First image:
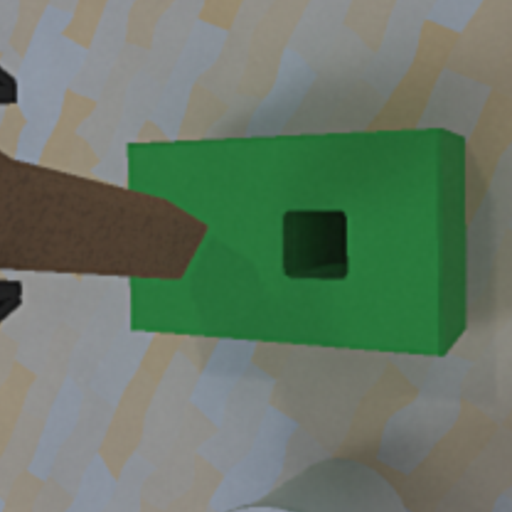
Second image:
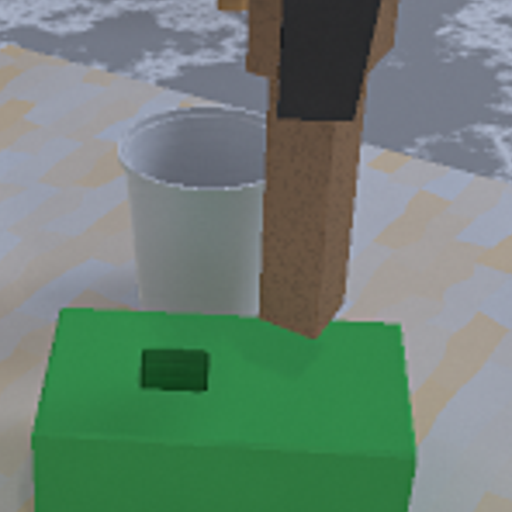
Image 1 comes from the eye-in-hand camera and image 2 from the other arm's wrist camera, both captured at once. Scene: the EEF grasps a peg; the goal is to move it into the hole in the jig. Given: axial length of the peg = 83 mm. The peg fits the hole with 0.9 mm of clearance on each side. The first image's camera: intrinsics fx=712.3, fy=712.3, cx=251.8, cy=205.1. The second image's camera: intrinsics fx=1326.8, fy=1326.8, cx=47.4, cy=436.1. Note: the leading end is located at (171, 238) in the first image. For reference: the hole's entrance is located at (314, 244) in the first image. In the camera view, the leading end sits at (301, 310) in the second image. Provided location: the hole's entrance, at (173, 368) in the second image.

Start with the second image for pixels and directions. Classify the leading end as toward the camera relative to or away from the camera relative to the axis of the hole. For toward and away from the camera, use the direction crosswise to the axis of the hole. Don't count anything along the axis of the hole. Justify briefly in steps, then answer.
The second image: leading end at (301, 310), hole at (173, 368)
The first image: leading end at (171, 238), hole at (314, 244)
Let g be the gap along the axis, d the offset away from the second image's camera, and s the offset to the right in the second image
s ≈ 25.6 mm
In the second image it looks 12.6 mm out along the axis: 0.81 g + 0.59 d - 0.03 s = 12.6
In the first image it looks -7.9 mm across the axis (down is positive): 0.97 d - 0.24 s = -7.9
Solving: g = 17.8 mm, d = -1.8 mm
Final answer: Toward
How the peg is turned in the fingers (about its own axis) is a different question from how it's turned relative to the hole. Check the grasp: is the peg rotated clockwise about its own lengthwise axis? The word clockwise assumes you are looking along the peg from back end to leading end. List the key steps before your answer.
Across its leading end, its midline runs from (272, 300) to (330, 321)
Square in the fingers, that would run from (268, 310) to (334, 311)
So it's rolled about 28° clockwise
Final answer: Yes
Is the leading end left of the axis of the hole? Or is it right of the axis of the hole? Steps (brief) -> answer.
Leading end at (301, 310), hole at (173, 368)
Gap along the axis ≈ 17.9 mm
Pushed straight in, it lands at (293, 381)
Its miss has a component of 120.6 px right
Scale that way ≈ 4.71 px/mm
Offset = 120.6 / 4.71 = 25.6 mm
Final answer: Right
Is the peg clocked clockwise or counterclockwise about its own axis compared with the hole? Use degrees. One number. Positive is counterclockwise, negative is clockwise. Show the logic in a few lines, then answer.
Across its leading end, its midline runs from (272, 300) to (330, 321)
Matched to the hole, that would run from (268, 310) to (334, 311)
So it's rolled about 28° clockwise
Final answer: -28
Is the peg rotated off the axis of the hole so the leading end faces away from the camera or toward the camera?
Away
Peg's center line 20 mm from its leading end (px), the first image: (119, 230)
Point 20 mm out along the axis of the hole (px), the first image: (279, 252)
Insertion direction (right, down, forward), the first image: [0.42, -0.03, 0.91]
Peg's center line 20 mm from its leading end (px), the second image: (306, 233)
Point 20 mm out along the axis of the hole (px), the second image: (176, 290)
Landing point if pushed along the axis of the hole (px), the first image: (211, 233)
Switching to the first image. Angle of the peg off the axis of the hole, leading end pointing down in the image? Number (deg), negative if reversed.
8
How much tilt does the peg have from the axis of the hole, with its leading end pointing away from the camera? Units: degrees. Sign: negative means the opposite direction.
3
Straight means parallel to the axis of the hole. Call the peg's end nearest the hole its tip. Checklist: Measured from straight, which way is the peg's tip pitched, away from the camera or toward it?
The tip is pitched 3° away from the camera.
